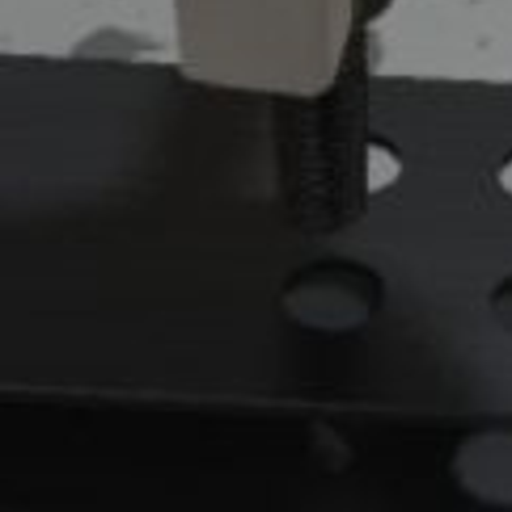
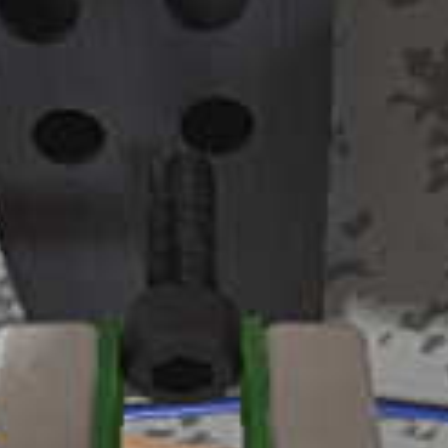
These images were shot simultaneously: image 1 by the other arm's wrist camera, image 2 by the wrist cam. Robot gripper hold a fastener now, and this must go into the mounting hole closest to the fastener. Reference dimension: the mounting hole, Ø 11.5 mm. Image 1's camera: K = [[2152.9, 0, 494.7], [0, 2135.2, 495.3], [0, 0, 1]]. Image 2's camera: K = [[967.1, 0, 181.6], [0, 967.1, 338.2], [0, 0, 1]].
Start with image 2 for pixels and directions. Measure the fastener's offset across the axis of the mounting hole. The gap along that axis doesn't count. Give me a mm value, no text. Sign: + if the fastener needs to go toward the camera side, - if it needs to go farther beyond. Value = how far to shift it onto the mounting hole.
2

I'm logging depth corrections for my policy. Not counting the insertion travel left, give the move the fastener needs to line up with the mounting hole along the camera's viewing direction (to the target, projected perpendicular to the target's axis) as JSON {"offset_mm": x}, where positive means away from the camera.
{"offset_mm": -2}

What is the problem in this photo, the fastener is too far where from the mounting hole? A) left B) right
A
